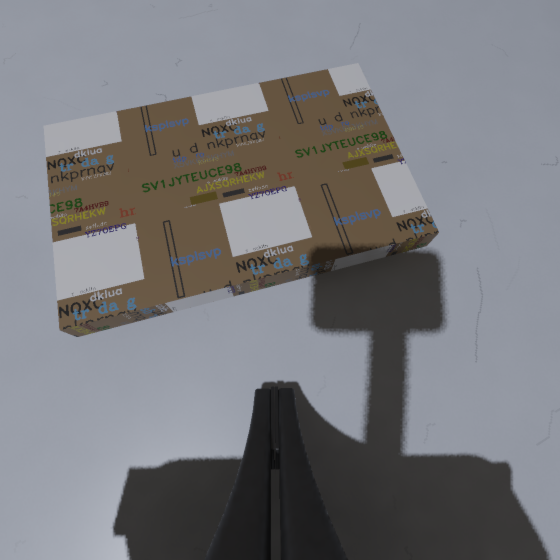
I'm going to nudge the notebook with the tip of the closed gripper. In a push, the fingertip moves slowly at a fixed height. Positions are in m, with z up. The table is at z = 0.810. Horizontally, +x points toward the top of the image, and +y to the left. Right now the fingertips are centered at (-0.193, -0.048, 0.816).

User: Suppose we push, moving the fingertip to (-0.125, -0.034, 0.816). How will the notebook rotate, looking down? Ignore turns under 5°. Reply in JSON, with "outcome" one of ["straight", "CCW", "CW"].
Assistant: {"outcome": "straight"}

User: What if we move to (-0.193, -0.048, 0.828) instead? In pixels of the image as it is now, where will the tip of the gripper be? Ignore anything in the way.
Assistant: (274, 394)

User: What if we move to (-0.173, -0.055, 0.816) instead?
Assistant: (292, 341)

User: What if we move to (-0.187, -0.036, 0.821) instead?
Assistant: (241, 378)

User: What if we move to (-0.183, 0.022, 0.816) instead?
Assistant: (88, 368)
